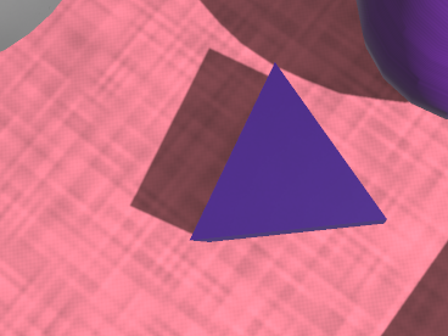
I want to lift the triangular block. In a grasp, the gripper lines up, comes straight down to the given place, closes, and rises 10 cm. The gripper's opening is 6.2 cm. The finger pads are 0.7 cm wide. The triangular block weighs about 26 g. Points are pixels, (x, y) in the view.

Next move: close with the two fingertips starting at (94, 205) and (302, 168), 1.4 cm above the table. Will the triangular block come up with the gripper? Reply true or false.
false
